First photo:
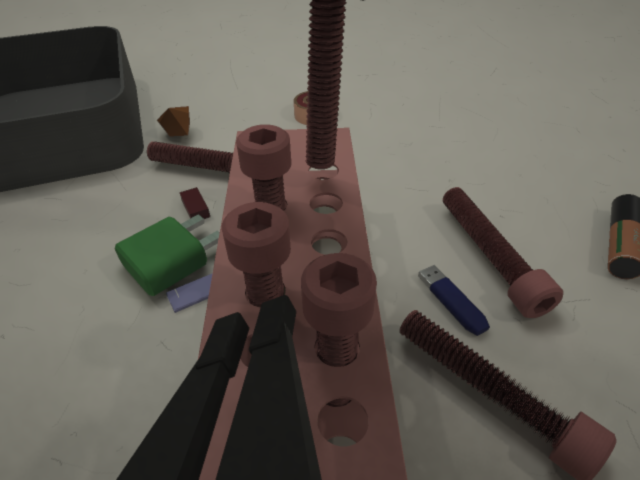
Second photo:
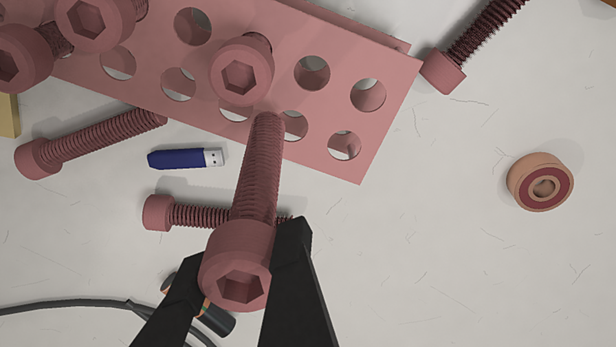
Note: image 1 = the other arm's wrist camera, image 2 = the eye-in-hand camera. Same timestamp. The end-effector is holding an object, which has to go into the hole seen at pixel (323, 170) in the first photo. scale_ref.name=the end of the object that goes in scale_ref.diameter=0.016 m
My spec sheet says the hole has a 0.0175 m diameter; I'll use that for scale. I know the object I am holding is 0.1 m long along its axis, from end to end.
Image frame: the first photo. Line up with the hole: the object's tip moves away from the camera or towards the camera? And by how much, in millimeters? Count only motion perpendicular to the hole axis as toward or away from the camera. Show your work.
The first photo: tip at (320, 162), hole at (323, 170)
The second photo: tip at (268, 125), hole at (290, 126)
Let g be the gap along the axis, d the offset away from the first photo's camera, and s the offset to the right in the first photo
s ≈ -1.8 mm
In the first photo it looks 4.3 mm out along the axis: 0.81 g + 0.58 d = 4.3
In the second photo it looks -10.3 mm across the axis (right is positive): 0.97 d - 0.23 s = -10.3
Solving: g = 13.2 mm, d = -11.0 mm
=> away, 11.0 mm

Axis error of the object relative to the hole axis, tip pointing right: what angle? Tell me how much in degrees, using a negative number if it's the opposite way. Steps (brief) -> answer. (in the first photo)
Tip at (320, 162)
50 mm back along its center line: (324, 68)
If it were straight, that would be at (318, 70)
The difference has a component of 5.9 px right
At about 2.19 px/mm, that's 5.9 / 2.19 = 2.7 mm
Its back end leans asin(2.7 / 50) = 3° that way, so its tip points left
=> -3

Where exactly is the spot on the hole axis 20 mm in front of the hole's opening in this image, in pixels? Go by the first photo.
(323, 139)

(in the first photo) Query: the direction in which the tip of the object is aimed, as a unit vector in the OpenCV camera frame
[-0.04, 0.75, 0.66]

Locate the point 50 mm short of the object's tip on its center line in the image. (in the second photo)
(258, 186)

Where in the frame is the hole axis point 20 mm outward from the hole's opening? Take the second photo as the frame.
(288, 143)

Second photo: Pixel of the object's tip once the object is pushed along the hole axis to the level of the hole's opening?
(271, 115)

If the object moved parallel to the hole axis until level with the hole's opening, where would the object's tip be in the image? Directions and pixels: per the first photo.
(320, 182)

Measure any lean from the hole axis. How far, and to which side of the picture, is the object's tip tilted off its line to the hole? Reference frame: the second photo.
2° to the left

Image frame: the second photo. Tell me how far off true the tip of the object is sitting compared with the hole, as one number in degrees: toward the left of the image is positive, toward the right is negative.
2°
